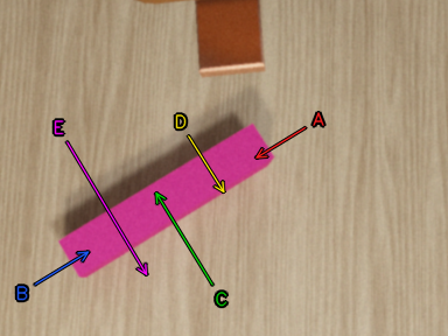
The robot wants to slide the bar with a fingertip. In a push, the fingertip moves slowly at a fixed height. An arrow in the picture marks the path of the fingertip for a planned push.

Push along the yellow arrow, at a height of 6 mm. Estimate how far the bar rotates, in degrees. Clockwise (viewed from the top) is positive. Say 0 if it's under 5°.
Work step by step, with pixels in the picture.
The push goes from (188, 135) to (223, 191).
In the picture, it goes mostly down.
The center of mass is at (167, 201).
The push's line passes right of the center of mass.
Pushing down, right of the center of mass, turns it clockwise.
Answer: 27
